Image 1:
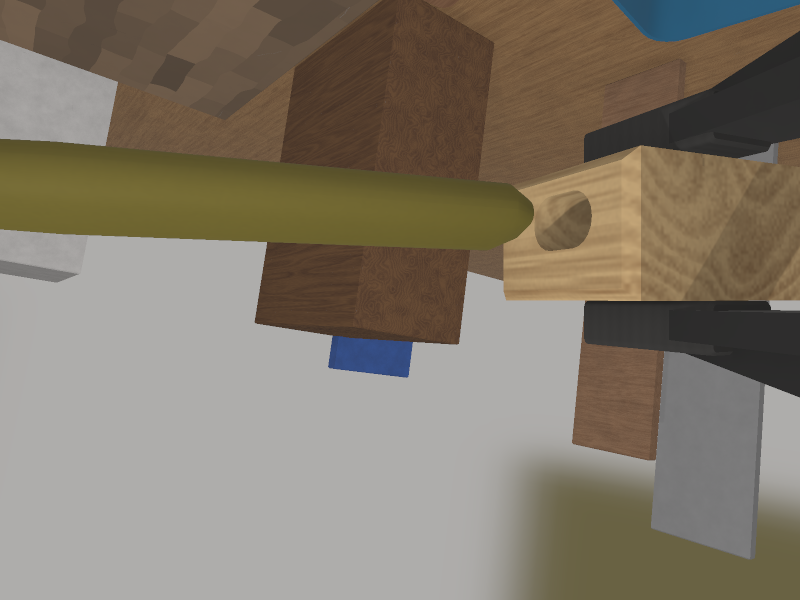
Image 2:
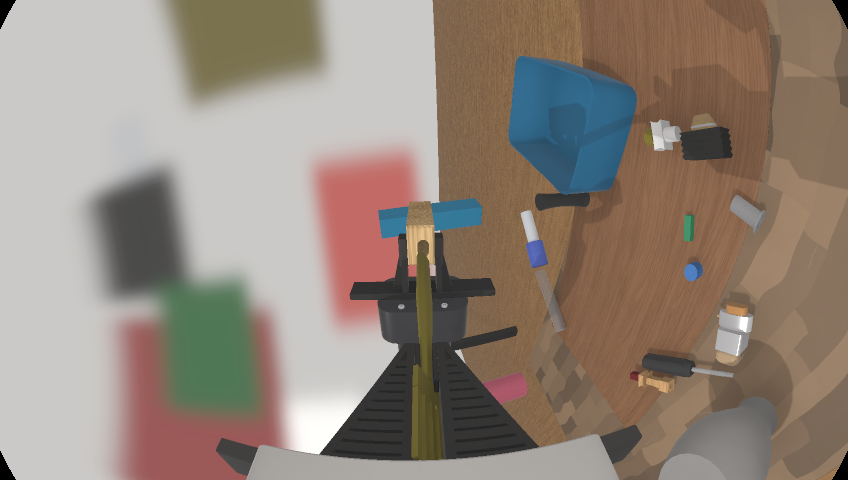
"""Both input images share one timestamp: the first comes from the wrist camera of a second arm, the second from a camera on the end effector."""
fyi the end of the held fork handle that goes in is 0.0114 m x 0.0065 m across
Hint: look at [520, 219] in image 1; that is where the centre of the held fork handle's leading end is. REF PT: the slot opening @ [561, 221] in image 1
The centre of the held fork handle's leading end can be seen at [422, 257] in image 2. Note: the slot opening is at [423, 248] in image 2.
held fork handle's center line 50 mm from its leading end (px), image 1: [129, 194]
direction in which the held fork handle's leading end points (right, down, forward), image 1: [0.92, 0.00, 0.39]
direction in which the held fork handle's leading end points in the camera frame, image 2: [-0.02, -0.36, 0.93]
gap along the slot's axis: 9.3 mm
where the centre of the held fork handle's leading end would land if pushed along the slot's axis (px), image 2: [422, 251]
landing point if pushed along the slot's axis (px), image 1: [572, 222]
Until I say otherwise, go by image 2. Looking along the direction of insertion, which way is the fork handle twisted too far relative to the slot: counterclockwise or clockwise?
counterclockwise
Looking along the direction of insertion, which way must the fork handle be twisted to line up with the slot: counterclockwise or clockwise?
clockwise
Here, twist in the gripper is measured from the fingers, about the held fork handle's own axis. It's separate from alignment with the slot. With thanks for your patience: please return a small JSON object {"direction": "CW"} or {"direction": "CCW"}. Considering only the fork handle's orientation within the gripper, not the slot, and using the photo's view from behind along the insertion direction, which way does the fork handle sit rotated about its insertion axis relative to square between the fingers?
{"direction": "CCW"}
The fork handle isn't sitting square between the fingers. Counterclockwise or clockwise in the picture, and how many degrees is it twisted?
Counterclockwise, 25.4°
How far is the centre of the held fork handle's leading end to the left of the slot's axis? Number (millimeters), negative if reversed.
+0.5
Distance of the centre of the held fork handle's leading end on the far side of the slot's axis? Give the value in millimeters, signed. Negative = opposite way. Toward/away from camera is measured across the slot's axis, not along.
+2.7
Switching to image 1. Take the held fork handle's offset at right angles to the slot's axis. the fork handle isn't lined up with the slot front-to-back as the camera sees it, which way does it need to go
back, away from the camera
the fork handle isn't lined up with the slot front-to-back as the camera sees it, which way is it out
forward, toward the camera
